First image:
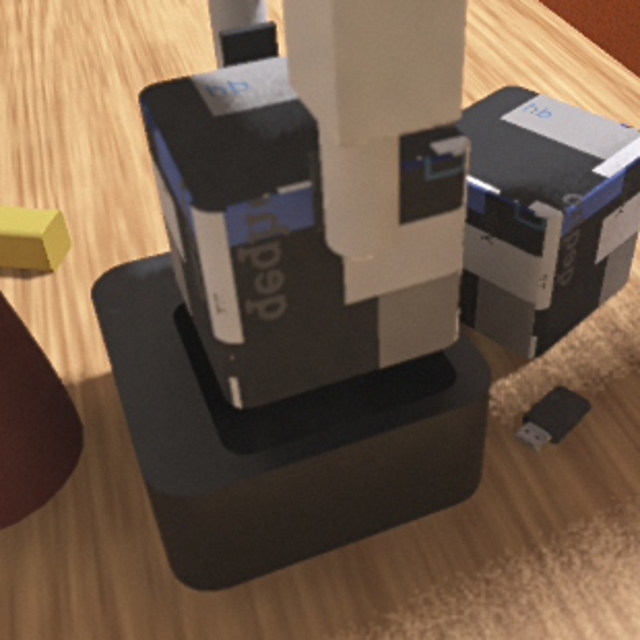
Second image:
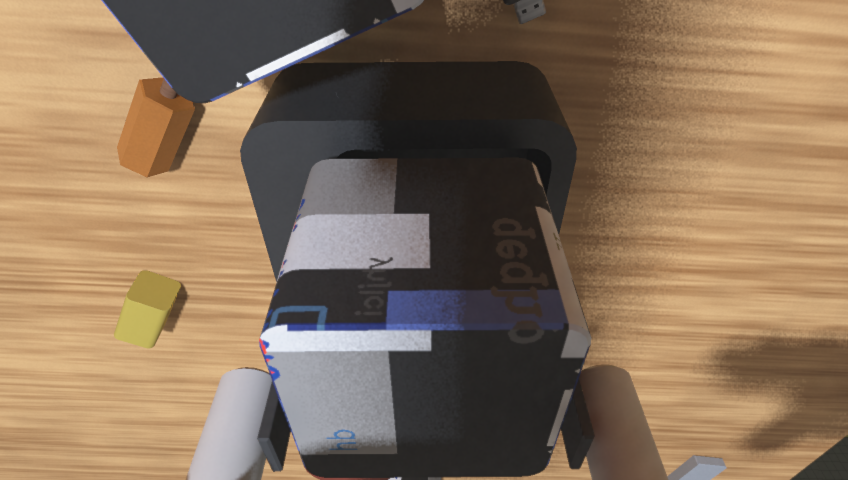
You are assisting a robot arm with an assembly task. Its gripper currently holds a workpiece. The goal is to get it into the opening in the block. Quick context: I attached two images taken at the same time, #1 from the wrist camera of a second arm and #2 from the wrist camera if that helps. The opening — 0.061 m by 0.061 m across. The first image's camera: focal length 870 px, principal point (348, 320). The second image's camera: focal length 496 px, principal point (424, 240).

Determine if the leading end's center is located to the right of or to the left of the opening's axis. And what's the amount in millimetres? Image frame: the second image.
Left, 5.1 mm

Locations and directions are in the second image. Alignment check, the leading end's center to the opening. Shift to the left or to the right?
Right

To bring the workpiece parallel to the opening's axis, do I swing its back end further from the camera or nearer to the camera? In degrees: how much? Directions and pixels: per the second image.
0 degrees

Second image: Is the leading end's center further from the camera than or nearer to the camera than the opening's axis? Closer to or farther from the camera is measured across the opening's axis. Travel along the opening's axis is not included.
Nearer

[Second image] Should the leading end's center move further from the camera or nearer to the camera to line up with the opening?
Further
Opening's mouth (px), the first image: (308, 342)
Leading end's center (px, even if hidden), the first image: (310, 304)
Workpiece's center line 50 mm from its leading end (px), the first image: (295, 133)
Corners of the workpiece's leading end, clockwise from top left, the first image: (175, 271), (369, 219), (462, 342), (234, 413)
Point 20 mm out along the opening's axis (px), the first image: (302, 283)
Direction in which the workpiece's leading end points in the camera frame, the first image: [0.04, 0.75, 0.66]
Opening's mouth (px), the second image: (440, 234)
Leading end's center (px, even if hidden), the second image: (424, 244)
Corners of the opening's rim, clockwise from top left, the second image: (330, 149), (555, 148), (526, 299), (352, 301)
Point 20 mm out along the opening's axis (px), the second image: (443, 281)
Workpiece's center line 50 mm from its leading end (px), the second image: (425, 396)
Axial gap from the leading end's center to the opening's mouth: 8.0 mm
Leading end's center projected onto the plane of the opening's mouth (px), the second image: (424, 227)
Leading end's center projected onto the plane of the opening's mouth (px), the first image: (312, 327)
